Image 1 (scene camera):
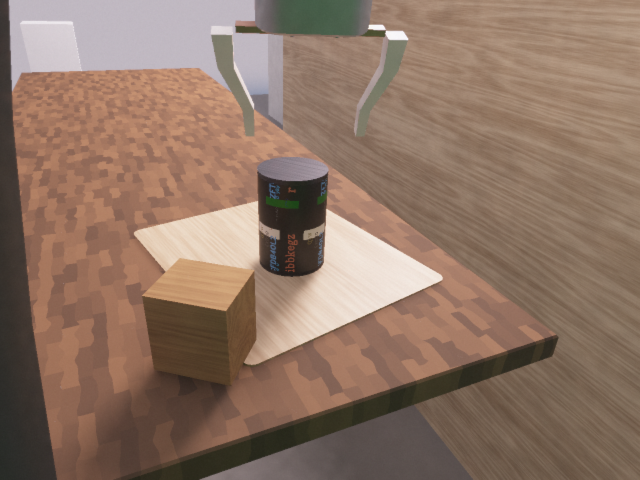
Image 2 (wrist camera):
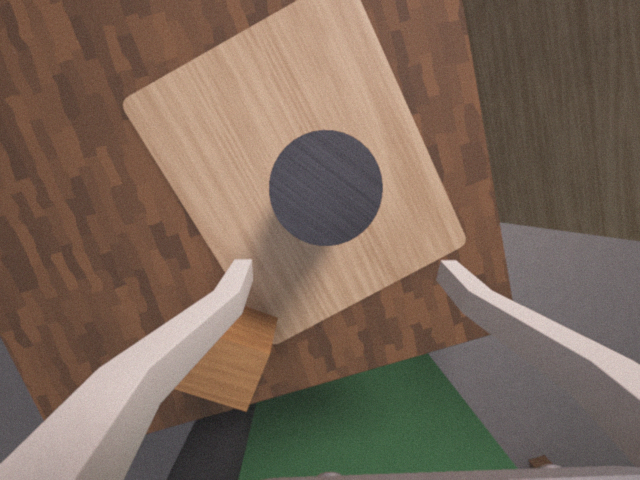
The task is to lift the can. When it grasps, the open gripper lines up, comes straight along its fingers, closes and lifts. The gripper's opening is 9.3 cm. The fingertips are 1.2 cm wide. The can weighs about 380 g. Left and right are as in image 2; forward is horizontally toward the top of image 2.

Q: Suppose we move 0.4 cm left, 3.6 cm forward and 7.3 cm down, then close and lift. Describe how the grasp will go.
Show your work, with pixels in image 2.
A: Open fingertips: [264, 195] and [390, 198]
Their height above the table: 8.5 cm
Way in: clear.
The fingers overlap it by 2.7 cm from their tips.
Width at the pads: 7.3 cm
Once gripped, the pads press on it head-on.
Weight: about 380 g
Center of mass: [321, 191]
The pads can hold that.
Answer: It's held firmly, and lifts cleanly.
